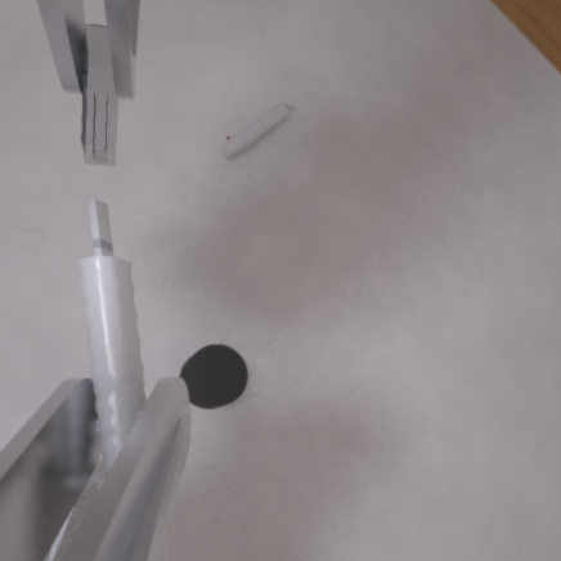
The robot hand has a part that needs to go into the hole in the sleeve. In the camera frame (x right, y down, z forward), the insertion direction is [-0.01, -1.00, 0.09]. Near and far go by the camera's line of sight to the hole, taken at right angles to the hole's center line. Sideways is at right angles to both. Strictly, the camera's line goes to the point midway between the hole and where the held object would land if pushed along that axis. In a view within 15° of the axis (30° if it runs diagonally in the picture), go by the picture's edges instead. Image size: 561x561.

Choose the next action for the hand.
Tilt the part's tail end 8 deg to the left, pivoting on its tip. Roll it 27 deg clockwise, as seen from its tail end. Shift the part 4.7 mm toward the viewer. Then push it straight in.
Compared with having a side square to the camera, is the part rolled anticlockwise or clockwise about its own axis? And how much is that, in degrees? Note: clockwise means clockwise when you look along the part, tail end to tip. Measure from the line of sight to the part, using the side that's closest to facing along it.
Anticlockwise, 28 deg
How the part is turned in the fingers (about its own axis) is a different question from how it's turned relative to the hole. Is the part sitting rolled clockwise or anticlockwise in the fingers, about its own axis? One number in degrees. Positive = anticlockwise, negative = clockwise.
7
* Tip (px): (97, 202)
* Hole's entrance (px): (99, 156)
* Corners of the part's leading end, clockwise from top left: (87, 199), (94, 197), (107, 204), (101, 206)
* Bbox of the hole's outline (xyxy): [92, 149, 106, 162]
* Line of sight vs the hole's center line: 68 deg
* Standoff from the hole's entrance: 7.3 mm
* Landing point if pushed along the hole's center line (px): (98, 166)
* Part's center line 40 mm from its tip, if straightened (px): (91, 409)
